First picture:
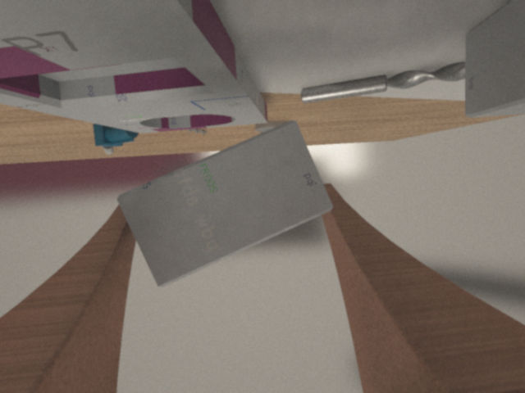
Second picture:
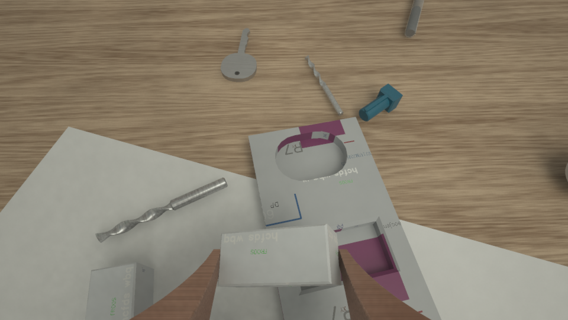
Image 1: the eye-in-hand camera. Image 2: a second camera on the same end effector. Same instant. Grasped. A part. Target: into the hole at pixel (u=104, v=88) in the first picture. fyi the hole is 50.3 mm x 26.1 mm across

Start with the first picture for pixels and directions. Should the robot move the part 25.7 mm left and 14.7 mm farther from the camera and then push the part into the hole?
No. Swing the part's rear end 18° left and 9° farther from the camera, pivoting on its leading end. Turn it 12° counterclockwise, as seen from its rear end. Then make that move, and slide it straight in.
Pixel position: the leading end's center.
[211, 160]
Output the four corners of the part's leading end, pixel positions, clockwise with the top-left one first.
[119, 194], [291, 120], [280, 135], [147, 193]
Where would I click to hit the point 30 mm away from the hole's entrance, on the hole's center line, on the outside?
[116, 195]
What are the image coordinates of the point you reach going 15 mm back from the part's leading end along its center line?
[234, 211]
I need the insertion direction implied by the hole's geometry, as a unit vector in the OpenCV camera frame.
[-0.06, -0.99, -0.09]
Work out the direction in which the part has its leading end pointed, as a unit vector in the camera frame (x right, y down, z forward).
[-0.41, -0.91, -0.05]
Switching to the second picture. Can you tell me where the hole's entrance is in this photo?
[341, 253]
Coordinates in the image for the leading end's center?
[289, 261]
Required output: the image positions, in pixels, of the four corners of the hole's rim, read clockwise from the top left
[289, 239], [377, 220], [395, 268], [301, 290]
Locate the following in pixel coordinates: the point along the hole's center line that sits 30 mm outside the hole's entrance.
[354, 239]
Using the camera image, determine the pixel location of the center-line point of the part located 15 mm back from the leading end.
[278, 257]
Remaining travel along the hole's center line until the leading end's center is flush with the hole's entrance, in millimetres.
22.0 mm
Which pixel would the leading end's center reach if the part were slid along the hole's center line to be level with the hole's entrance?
[288, 268]
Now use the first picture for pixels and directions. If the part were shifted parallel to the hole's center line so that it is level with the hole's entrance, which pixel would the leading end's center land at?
[204, 75]
